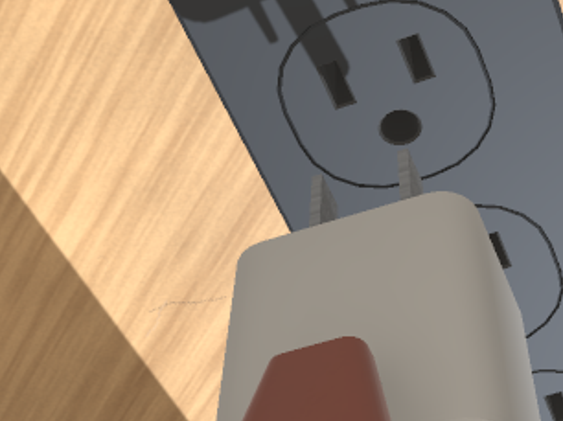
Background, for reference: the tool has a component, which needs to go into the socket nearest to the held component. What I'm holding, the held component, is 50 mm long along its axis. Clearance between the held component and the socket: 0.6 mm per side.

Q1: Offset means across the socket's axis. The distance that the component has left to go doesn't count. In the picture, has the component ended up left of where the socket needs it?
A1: Yes
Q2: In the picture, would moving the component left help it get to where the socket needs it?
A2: No
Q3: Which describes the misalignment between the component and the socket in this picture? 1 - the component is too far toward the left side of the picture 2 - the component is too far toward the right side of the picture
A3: 1
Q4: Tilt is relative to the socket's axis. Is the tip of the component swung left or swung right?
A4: It's swung right.
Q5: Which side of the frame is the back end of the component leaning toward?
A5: Left
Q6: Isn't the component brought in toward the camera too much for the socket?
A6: No
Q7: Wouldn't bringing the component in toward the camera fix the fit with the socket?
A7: Yes
